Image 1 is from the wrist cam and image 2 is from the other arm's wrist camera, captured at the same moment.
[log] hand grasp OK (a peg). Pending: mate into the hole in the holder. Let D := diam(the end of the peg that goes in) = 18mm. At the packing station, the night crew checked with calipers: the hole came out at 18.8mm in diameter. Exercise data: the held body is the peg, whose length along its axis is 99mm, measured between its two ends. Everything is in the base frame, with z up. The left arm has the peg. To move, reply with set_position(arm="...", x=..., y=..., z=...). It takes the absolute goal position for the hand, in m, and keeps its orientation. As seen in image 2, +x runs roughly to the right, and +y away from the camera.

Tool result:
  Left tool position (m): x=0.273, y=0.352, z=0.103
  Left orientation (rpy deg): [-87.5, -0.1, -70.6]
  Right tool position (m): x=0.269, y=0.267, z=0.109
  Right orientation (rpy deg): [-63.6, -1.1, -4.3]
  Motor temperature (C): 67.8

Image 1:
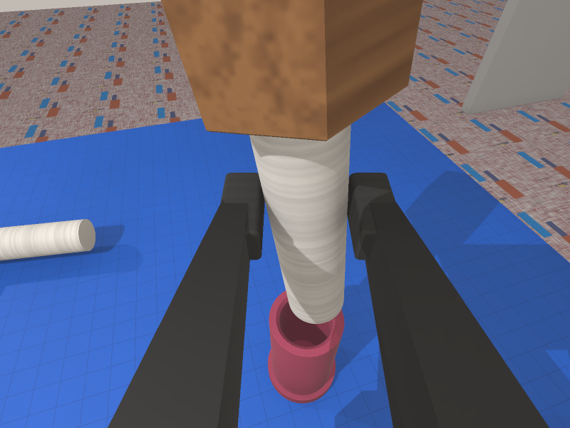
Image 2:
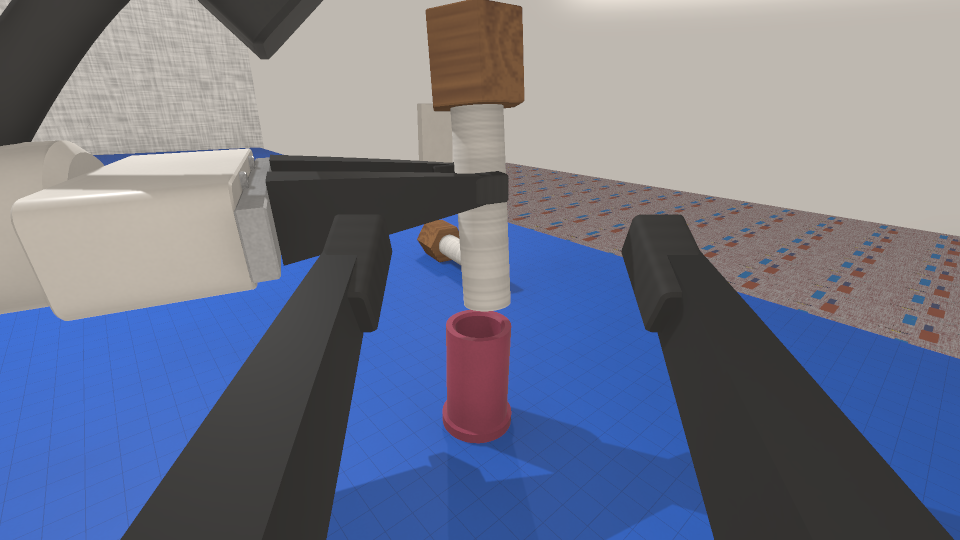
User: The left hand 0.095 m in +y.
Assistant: set_position(arm="left", x=0.273, y=0.447, z=0.103)

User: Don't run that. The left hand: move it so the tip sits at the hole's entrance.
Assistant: set_position(arm="left", x=0.270, y=0.354, z=0.093)
